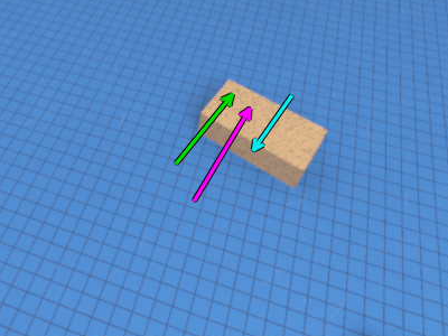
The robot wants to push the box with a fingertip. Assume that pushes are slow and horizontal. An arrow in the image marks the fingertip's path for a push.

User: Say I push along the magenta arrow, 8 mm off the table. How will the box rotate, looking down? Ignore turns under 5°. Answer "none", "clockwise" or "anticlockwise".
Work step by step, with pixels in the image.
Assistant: The push goes from (194, 200) to (249, 109).
In the image, it goes mostly up.
The center of mass is at (260, 131).
The push's line passes left of the center of mass.
Pushing up, left of the center of mass, turns it clockwise.
Answer: clockwise
